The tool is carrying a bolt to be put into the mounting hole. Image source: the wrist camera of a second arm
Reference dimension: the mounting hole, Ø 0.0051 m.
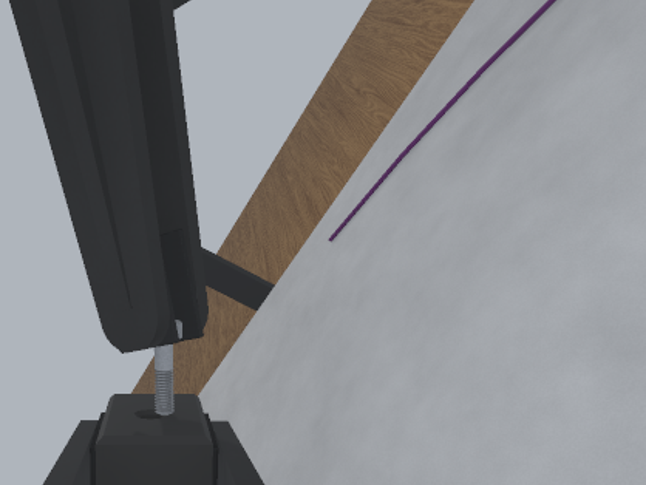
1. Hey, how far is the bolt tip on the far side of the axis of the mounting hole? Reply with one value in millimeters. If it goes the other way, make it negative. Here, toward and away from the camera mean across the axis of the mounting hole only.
-0.6
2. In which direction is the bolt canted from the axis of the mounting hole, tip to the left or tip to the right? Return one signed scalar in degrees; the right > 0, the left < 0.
1
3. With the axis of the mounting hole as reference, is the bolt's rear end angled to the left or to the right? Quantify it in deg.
1° left
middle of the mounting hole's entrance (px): (150, 414)
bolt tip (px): (164, 412)
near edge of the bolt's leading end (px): (164, 415)
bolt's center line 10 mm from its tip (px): (163, 365)
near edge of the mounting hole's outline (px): (150, 417)
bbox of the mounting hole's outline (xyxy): [138, 410, 162, 417]
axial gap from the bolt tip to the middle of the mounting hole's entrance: 0.6 mm
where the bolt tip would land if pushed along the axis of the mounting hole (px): (164, 415)
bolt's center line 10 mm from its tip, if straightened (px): (165, 365)
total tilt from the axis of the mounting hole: 2°
